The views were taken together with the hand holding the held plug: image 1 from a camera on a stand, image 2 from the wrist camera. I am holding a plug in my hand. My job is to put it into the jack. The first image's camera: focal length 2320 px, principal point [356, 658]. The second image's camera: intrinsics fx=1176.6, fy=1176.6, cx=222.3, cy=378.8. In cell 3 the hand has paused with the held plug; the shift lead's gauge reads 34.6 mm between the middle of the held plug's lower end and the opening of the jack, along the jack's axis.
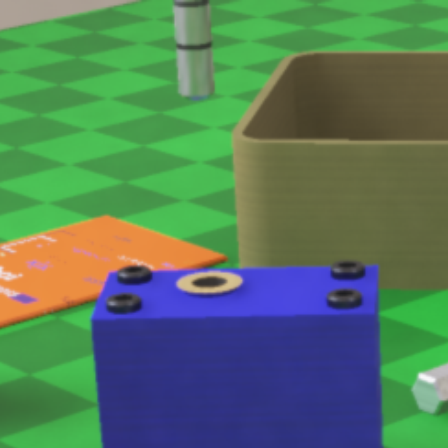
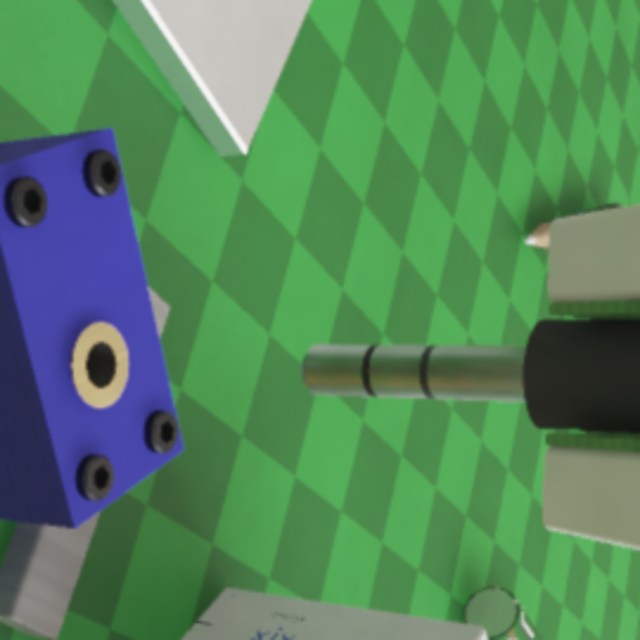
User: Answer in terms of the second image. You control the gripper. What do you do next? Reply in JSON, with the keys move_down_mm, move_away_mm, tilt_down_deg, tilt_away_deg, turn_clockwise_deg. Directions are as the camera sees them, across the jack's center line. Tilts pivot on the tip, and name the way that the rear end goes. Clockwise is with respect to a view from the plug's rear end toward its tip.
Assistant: {"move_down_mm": 0.0, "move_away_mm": 0.0, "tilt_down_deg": 0, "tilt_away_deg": 0, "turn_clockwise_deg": 0}
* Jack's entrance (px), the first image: [209, 282]
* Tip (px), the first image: [197, 97]
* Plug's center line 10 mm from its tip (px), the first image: [193, 40]
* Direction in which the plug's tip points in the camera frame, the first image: [0.03, 0.88, 0.47]
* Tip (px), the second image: [310, 369]
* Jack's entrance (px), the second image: [101, 365]
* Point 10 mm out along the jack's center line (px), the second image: [156, 366]
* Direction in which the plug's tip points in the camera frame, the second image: [-0.82, -0.02, 0.57]
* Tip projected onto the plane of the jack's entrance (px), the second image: [101, 365]
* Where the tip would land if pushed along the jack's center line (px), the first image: [209, 282]
